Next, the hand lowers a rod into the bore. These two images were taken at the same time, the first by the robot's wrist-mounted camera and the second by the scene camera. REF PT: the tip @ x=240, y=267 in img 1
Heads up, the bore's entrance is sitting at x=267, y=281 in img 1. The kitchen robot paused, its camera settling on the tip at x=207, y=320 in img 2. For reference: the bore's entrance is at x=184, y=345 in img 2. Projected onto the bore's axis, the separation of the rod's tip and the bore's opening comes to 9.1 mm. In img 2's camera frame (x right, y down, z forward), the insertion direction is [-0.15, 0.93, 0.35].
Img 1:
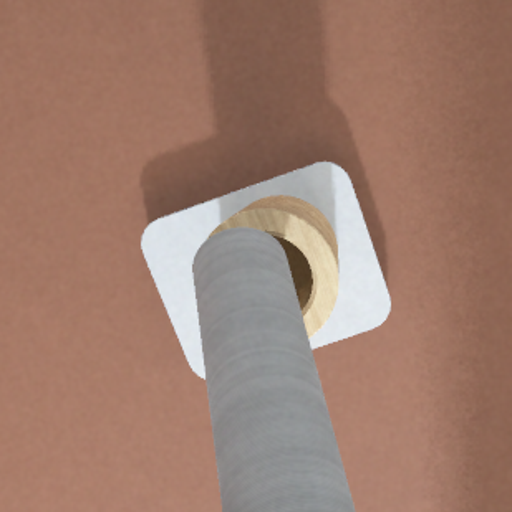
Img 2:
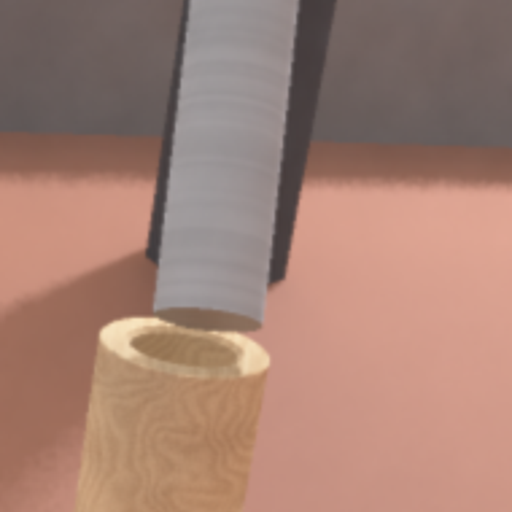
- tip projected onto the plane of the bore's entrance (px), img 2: x=201, y=357
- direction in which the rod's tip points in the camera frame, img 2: [-0.12, 0.98, -0.15]
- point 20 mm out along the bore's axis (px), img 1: x=260, y=293
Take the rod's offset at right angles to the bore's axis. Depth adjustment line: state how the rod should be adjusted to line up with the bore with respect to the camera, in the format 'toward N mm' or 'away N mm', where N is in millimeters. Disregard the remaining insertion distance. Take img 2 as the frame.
away 6.8 mm
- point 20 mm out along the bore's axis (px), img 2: x=198, y=263
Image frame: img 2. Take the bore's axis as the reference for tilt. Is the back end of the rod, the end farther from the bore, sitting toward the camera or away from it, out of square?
Away from it
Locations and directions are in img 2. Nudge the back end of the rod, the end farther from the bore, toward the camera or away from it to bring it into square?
Toward the camera
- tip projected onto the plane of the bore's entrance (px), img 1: x=244, y=263
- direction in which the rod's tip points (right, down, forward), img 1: [-0.22, -0.67, 0.71]
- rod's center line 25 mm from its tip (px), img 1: x=252, y=326
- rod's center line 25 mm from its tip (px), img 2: x=220, y=213
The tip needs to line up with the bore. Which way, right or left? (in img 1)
right
